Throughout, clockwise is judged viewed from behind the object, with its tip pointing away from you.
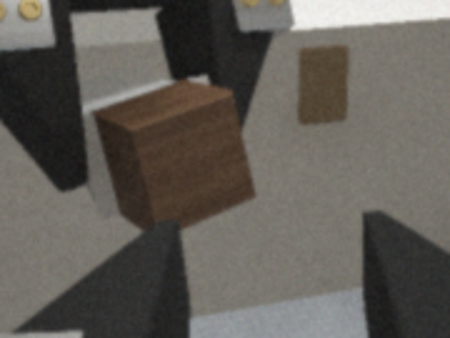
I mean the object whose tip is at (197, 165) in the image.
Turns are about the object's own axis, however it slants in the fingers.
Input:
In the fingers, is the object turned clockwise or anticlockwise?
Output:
clockwise
